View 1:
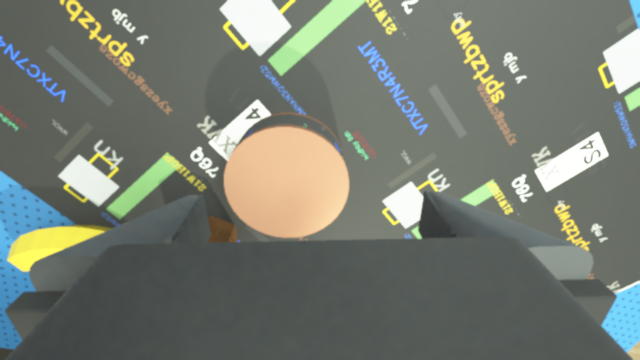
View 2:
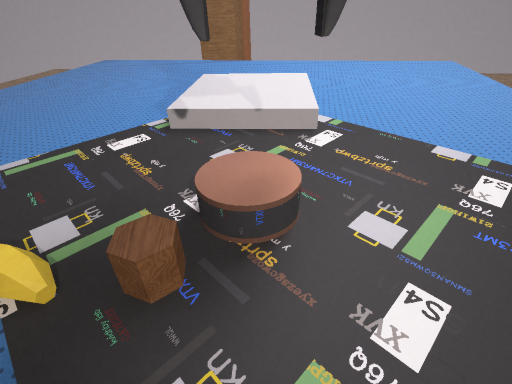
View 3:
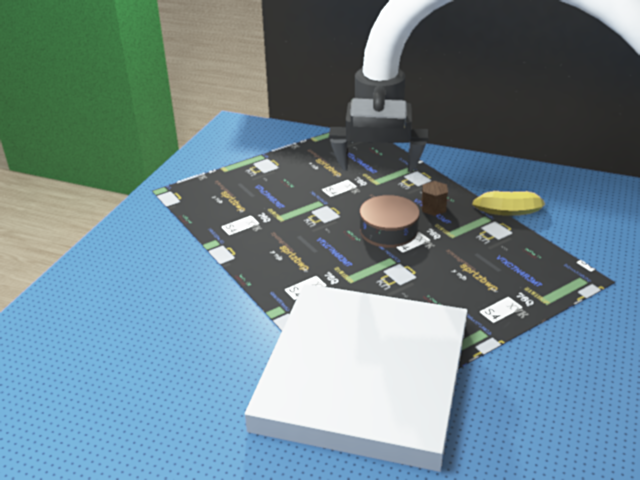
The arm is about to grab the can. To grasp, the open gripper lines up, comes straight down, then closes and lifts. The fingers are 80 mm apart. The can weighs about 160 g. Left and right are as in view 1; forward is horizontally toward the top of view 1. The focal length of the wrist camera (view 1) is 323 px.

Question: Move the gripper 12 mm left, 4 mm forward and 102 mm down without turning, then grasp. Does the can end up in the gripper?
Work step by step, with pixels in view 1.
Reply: Open fingertips: (233, 123) and (356, 122)
Their height above the table: 25 mm
Way in: clear.
The fingers overlap it by 10 mm from their tips.
They meet a corner or a slope.
That's too steep for friction to hold.
Answer: No.

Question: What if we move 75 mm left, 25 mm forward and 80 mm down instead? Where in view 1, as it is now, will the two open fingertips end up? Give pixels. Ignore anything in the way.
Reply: (105, 99) and (249, 97)

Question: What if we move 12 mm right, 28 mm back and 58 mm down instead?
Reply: (265, 200) and (403, 198)

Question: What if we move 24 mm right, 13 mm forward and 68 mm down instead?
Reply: (283, 126) and (429, 124)
